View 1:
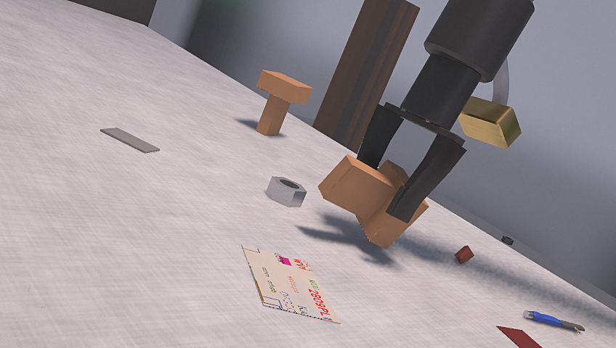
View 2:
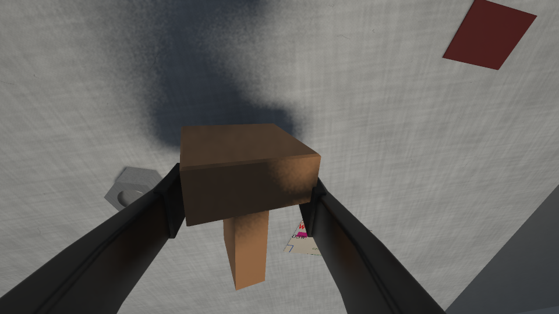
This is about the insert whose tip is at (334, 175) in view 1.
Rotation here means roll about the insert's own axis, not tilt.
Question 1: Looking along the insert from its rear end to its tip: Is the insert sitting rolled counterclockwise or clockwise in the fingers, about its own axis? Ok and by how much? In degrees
counterclockwise, 17.8 deg

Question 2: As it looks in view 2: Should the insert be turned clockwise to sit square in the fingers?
yes

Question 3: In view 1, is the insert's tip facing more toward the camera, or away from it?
toward

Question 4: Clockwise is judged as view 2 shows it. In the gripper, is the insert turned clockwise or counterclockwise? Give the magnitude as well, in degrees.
counterclockwise, 17.8 deg

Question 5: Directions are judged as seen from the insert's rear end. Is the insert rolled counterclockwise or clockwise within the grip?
counterclockwise
